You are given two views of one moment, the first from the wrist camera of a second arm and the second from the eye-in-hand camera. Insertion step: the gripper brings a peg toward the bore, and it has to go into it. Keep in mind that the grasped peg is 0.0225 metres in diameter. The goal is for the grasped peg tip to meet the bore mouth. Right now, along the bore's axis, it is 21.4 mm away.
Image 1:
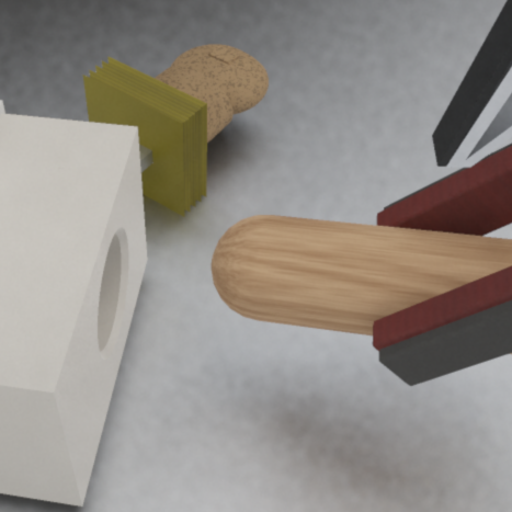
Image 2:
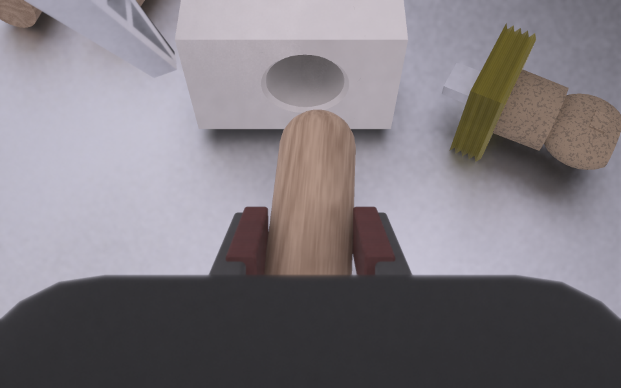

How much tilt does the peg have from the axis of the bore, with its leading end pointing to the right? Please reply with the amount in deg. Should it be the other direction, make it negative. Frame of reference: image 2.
3.8

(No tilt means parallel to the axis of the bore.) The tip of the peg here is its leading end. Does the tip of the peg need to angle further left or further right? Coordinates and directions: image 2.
Further left

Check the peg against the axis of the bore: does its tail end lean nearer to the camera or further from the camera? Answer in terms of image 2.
Nearer

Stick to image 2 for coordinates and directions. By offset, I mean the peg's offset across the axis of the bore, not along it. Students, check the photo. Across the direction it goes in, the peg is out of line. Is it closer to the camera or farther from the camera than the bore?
Closer

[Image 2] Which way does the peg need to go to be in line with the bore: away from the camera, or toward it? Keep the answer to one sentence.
It needs to go away from the camera.
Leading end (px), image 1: [213, 261]
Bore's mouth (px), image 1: [114, 293]
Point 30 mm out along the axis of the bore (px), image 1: [248, 310]
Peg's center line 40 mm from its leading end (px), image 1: [406, 284]
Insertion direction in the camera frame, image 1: [-0.98, -0.12, 0.13]
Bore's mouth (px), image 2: [305, 85]
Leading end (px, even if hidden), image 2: [319, 119]
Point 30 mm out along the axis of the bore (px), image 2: [304, 160]
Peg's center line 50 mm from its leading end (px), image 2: [308, 265]
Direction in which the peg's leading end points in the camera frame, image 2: [0.07, -0.82, 0.57]
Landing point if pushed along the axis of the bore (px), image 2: [319, 66]
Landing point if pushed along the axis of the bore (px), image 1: [115, 250]
